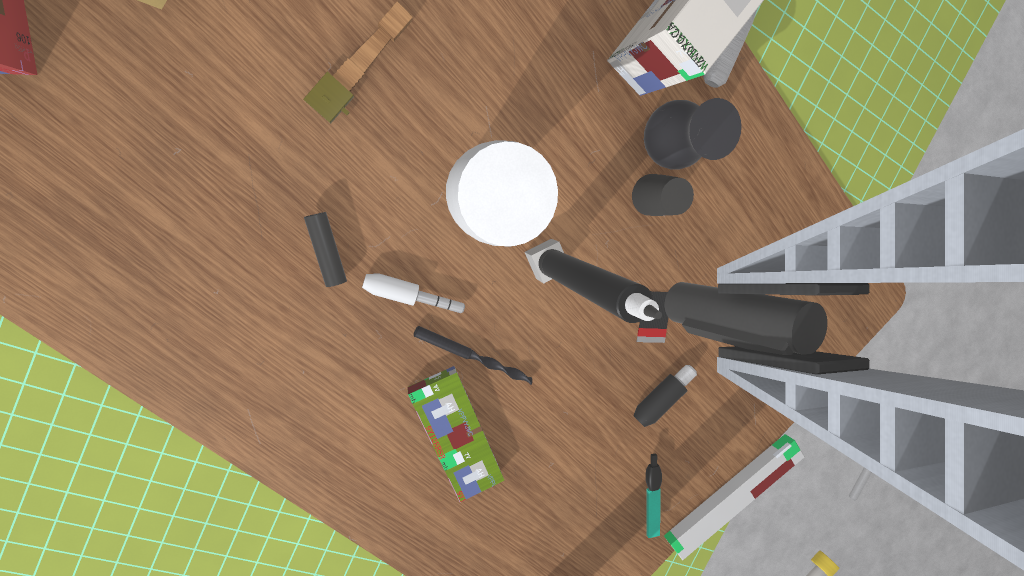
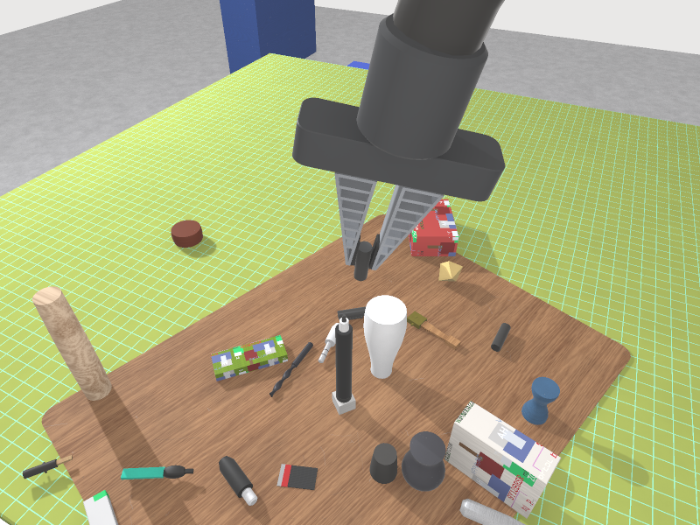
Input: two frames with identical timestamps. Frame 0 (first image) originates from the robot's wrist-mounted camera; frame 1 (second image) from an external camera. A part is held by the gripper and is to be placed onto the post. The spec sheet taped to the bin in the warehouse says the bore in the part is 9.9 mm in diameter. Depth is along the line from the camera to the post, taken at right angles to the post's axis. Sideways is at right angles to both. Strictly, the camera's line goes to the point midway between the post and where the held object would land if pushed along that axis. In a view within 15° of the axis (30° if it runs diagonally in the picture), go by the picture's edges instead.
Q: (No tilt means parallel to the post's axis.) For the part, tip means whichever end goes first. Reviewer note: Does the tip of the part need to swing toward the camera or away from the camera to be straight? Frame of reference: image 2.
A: The tip needs to swing 11.2° toward the camera.
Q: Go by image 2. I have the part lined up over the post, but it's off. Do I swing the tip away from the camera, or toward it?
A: Toward the camera.
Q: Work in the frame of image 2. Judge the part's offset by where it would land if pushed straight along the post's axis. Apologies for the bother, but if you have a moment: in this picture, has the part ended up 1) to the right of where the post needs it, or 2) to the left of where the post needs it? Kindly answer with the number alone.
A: 1
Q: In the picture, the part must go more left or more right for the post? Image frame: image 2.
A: More left
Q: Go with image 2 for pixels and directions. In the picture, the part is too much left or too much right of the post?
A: Too much right
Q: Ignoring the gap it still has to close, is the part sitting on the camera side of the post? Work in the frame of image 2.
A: No
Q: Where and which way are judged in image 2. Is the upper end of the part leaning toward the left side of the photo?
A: No
